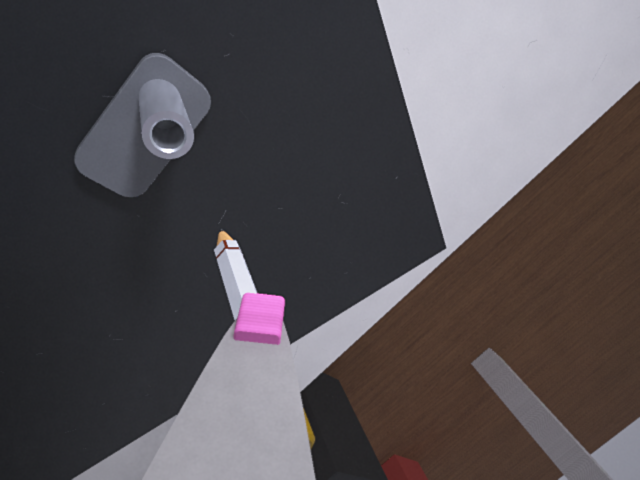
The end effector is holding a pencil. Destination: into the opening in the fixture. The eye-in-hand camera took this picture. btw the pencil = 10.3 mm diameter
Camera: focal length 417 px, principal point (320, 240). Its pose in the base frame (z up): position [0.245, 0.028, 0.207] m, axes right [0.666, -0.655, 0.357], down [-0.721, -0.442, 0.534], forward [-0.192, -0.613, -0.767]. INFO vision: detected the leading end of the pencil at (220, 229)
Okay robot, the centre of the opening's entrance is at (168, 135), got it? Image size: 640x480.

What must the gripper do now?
Shift the pencil 8.6 mm left and 40.5 mm closer to the camera. Then slide it straight in.

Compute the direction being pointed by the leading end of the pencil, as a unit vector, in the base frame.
[0.00, 0.00, -1.00]

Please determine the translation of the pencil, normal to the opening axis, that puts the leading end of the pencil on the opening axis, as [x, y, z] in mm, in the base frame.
[19.0, 36.8, 0.0]

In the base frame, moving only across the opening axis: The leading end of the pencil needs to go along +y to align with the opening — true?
yes
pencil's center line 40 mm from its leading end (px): (241, 291)
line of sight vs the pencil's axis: 33°
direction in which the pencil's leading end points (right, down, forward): [-0.36, -0.53, 0.77]
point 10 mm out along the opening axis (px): (170, 145)
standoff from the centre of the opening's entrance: 6.4 mm
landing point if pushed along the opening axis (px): (218, 222)
